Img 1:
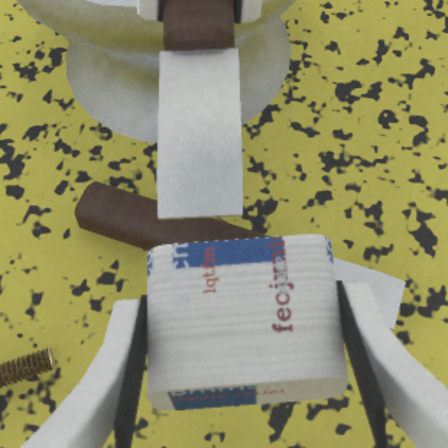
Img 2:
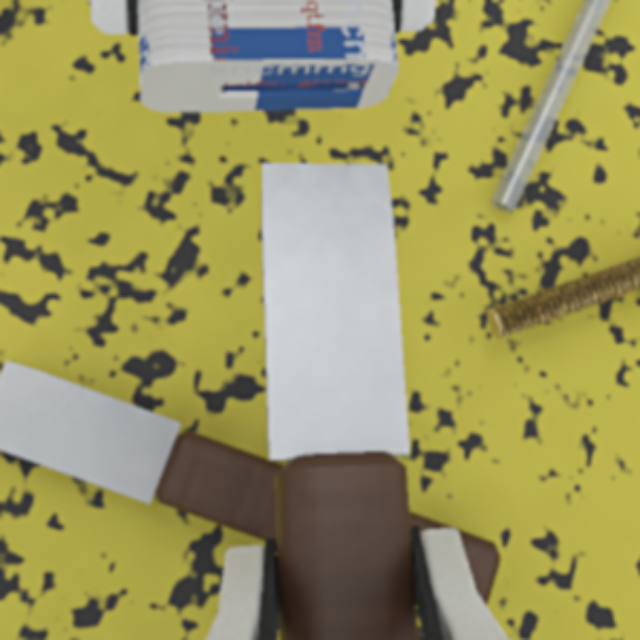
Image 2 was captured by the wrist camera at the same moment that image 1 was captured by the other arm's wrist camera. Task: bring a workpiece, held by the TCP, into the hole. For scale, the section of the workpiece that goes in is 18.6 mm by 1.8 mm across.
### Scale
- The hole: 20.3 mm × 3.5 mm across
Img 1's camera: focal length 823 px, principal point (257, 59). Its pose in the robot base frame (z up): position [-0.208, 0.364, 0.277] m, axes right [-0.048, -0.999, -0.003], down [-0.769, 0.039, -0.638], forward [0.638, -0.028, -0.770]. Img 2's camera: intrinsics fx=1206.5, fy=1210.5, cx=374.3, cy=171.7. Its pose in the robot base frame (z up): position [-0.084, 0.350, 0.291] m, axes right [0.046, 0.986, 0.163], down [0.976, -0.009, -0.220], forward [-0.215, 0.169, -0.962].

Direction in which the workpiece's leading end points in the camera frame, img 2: [-0.06, -0.94, 0.35]
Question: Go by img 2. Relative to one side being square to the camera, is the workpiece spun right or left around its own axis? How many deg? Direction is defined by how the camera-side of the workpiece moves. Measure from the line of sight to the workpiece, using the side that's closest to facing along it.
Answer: 9° right
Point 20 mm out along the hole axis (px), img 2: (301, 223)
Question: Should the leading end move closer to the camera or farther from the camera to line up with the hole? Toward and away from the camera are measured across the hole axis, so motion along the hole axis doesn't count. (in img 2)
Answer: Closer
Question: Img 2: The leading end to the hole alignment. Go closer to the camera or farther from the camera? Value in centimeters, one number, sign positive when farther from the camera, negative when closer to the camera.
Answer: -0.32
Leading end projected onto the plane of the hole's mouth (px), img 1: (202, 266)
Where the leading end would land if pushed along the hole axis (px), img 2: (319, 96)
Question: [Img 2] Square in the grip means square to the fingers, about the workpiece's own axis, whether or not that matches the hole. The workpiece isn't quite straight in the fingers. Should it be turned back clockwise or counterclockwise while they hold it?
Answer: It should be turned back counterclockwise, 9 degrees.
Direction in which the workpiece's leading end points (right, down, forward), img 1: [0.04, 0.85, -0.53]
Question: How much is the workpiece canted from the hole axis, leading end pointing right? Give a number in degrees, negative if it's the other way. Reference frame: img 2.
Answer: +1
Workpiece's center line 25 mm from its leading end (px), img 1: (199, 112)
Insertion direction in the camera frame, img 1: [0.07, 0.83, -0.55]
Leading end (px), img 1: (200, 217)
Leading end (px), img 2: (324, 165)
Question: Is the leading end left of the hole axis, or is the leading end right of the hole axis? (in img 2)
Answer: Right
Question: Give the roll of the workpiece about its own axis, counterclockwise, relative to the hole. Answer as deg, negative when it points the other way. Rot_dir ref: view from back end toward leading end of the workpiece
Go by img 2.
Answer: -1
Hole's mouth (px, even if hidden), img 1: (222, 260)
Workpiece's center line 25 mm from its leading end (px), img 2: (333, 336)
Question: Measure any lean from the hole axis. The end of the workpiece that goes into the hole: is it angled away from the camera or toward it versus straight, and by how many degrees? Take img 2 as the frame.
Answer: Away from the camera, 2°
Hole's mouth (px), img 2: (292, 90)
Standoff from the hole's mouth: 1.07 cm
